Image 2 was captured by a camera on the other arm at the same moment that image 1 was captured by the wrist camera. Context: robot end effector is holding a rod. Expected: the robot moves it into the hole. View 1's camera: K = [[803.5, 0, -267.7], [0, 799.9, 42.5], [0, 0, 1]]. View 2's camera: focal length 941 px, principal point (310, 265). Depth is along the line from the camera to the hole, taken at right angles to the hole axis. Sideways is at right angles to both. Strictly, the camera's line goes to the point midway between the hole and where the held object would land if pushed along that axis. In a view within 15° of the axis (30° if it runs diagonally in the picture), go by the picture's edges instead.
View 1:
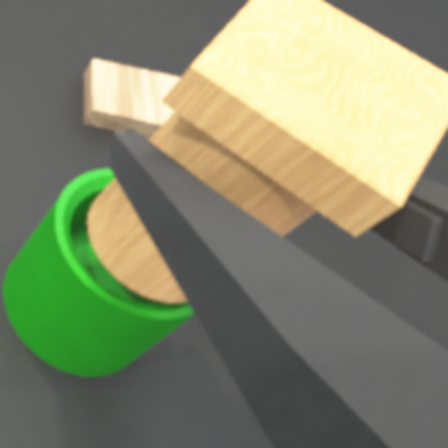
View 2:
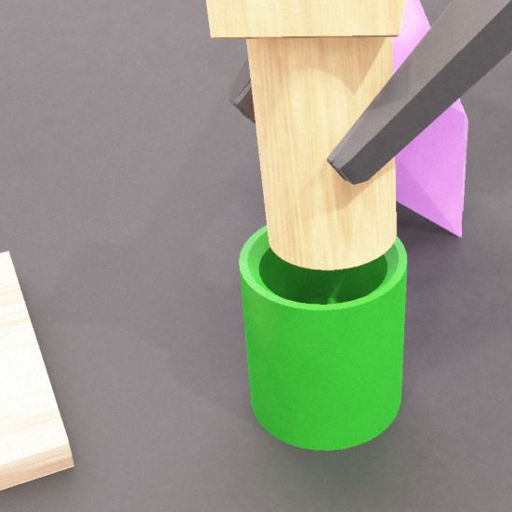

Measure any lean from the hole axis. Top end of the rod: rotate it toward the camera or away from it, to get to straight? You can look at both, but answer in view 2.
Toward
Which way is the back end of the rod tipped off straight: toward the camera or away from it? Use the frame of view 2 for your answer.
The back end is tipped away from the camera.
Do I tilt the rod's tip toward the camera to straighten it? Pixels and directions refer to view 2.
No.
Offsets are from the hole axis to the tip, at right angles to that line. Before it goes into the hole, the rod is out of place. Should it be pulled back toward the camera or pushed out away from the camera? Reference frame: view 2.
Pulled back
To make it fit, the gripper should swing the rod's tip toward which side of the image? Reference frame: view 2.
Left
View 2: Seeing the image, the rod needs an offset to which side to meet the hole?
The left
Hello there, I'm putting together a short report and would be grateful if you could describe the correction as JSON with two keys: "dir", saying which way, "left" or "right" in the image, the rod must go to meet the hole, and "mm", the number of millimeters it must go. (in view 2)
{"dir": "left", "mm": 2}
